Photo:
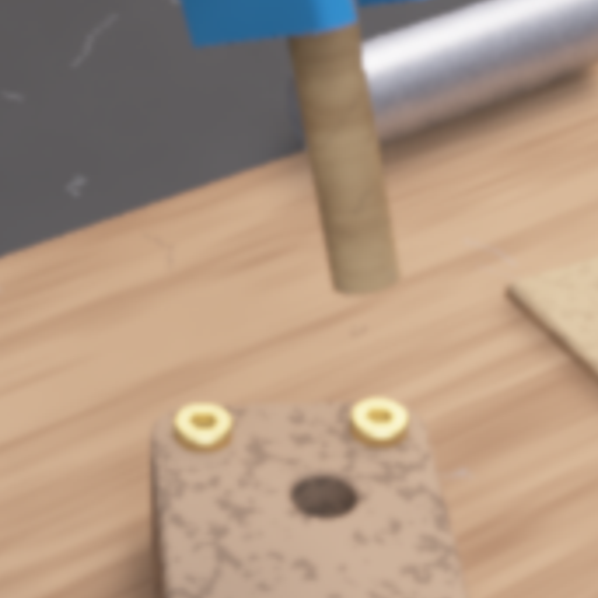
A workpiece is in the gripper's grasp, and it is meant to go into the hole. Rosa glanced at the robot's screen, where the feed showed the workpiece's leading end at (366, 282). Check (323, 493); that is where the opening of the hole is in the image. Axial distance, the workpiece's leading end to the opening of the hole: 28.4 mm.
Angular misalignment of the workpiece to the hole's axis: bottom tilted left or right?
Right

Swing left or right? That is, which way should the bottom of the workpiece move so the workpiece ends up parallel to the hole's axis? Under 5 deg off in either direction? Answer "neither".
Left

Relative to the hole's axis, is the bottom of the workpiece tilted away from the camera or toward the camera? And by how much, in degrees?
Toward, 14 deg

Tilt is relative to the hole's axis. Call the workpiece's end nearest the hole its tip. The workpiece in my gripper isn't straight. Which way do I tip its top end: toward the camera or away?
Toward the camera.

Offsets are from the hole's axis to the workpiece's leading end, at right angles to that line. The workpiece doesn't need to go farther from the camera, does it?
Yes, it does.

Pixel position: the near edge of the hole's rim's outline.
(322, 516)

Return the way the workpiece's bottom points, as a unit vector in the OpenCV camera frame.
[0.15, 0.87, 0.46]

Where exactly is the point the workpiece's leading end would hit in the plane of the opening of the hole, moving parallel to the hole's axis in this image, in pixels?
(346, 509)
